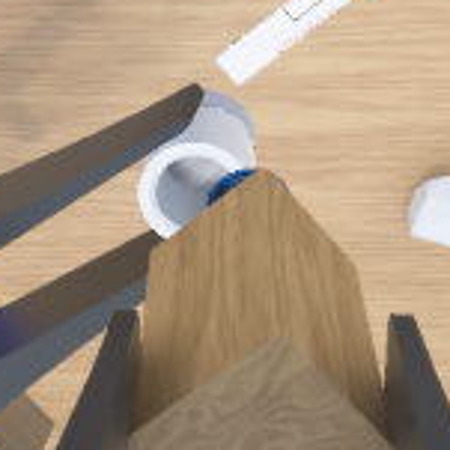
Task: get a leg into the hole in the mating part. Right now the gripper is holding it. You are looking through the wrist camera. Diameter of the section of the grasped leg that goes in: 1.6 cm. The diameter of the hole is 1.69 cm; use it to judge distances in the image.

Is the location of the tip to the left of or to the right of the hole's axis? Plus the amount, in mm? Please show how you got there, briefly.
Tip at [250, 206], hole at [195, 196]
Gap along the axis ≈ 24.2 mm
Pushed straight in, it lands at [252, 153]
Its miss has a component of 51.9 px right
Scale that way ≈ 4.96 px/mm
Offset = 51.9 / 4.96 = 10.5 mm
Final answer: 10.5 mm right
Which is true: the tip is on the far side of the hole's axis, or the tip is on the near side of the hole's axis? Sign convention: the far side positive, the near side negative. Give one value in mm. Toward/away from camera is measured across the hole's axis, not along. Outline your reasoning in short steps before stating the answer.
Tip at [250, 206], hole at [195, 196]
Gap along the axis ≈ 24.2 mm
Pushed straight in, it lands at [252, 153]
Its miss has a component of 47.4 px to the near side
Scale that way ≈ 4.53 px/mm
Offset = 47.4 / 4.53 = 10.5 mm
Final answer: -10.5
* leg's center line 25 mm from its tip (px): [254, 277]
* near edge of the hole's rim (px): [199, 158]
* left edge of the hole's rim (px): [154, 192]
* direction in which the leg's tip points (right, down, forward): [0.01, -0.40, 0.92]
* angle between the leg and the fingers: 2 deg
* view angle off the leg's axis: 26 deg
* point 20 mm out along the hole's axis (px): [189, 241]
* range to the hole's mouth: 20.7 cm
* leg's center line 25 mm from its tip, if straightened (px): [247, 276]
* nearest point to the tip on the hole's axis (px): [187, 252]
